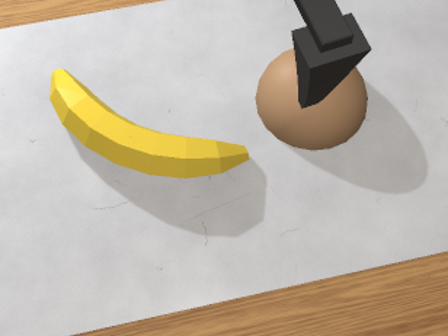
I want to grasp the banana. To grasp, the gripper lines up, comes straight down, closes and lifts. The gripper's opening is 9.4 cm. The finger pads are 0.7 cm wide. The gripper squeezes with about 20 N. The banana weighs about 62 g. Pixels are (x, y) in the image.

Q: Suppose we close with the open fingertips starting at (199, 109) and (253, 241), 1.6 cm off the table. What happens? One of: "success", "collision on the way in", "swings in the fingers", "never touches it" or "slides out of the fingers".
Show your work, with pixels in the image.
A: Way in: clear.
The fingers overlap it by 0.6 cm from their tips.
They meet a corner or a slope.
That's too steep for friction to hold.
Answer: slides out of the fingers
